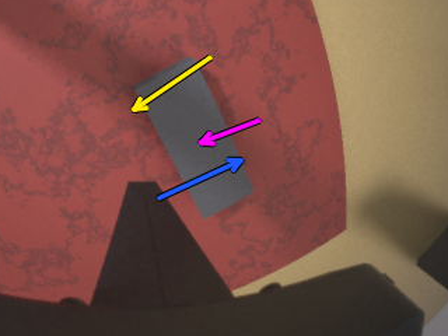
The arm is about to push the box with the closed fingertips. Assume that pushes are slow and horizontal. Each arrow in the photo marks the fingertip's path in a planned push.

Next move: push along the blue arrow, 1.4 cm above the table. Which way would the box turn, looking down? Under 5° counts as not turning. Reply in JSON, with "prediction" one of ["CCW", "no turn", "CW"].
{"prediction": "CCW"}
